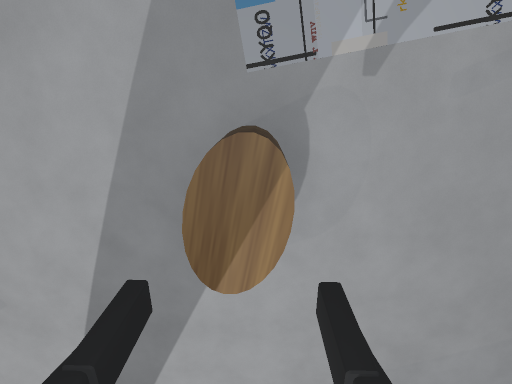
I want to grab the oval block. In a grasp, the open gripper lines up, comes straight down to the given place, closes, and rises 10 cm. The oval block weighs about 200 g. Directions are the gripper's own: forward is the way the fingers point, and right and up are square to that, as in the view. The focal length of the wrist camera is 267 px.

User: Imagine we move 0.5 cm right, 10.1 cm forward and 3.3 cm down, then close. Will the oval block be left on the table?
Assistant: Yes

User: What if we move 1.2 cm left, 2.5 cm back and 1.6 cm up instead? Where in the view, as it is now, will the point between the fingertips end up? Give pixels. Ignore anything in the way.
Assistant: (179, 311)

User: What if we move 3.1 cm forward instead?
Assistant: (239, 253)

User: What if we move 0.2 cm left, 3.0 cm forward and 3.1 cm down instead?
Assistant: (237, 304)

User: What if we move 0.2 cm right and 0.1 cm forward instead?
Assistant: (239, 295)
